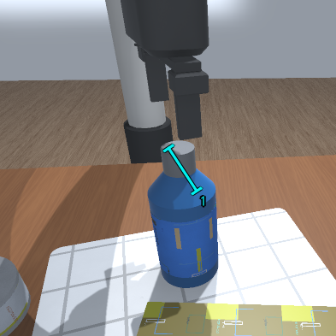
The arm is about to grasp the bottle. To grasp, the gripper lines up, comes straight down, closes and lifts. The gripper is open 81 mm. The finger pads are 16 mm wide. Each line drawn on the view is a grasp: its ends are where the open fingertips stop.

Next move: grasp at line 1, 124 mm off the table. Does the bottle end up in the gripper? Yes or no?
Yes
